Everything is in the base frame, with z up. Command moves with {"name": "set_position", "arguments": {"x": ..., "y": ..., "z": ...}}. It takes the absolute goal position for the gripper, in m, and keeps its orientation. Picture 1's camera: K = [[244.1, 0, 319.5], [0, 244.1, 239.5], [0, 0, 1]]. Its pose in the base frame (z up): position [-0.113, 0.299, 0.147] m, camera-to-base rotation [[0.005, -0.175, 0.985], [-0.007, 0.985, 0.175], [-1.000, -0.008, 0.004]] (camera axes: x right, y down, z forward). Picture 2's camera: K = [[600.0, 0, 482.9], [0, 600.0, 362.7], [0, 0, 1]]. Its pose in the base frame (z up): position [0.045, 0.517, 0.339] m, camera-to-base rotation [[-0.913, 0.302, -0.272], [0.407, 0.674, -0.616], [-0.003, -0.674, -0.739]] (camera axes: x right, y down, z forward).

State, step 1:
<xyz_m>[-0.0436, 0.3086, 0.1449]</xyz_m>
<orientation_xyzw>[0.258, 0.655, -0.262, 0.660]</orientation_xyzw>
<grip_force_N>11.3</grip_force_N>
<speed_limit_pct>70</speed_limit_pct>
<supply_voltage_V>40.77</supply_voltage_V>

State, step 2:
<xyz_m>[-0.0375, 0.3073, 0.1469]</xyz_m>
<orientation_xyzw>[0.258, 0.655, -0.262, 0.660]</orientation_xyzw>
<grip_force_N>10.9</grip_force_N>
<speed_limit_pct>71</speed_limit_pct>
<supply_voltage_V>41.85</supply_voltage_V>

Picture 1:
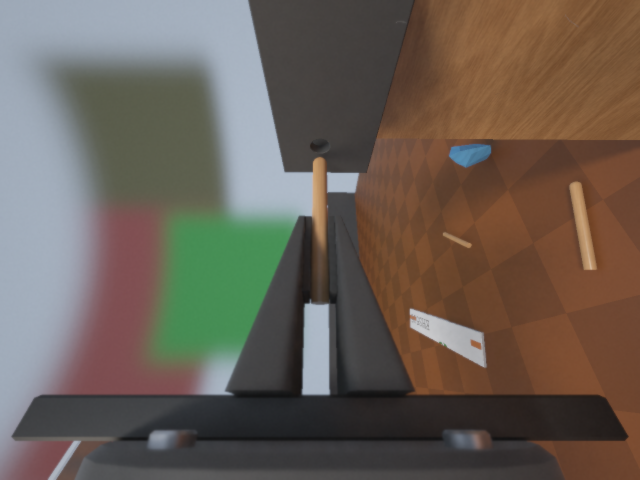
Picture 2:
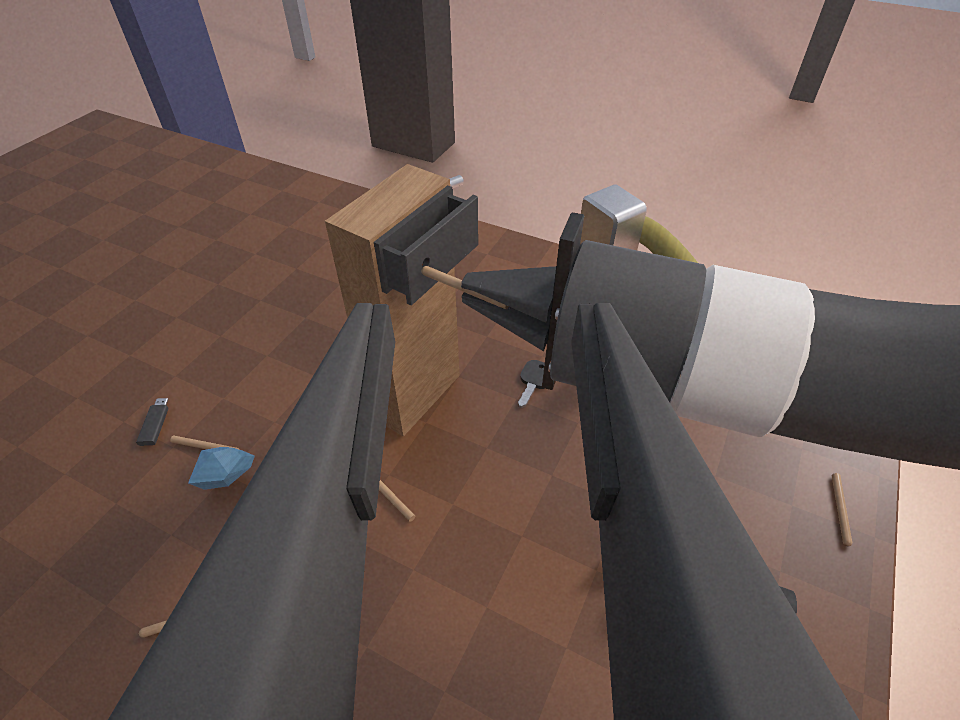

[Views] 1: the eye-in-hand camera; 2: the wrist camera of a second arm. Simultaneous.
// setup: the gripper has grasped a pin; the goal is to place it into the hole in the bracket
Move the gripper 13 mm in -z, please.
{"name": "set_position", "arguments": {"x": -0.0375, "y": 0.3073, "z": 0.1339}}
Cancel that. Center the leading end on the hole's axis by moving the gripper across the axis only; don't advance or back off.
{"name": "set_position", "arguments": {"x": -0.0415, "y": 0.3048, "z": 0.1468}}
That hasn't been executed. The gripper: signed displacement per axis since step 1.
[0.0061, -0.0013, 0.0020]
